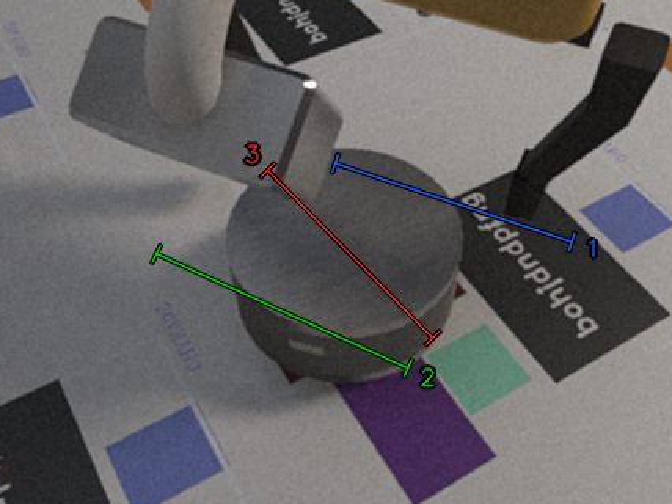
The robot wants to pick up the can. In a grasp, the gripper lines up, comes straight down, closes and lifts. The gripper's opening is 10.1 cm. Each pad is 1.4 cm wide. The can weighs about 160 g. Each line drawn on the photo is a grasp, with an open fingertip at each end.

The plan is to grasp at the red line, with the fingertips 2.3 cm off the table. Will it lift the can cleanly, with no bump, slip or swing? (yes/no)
yes
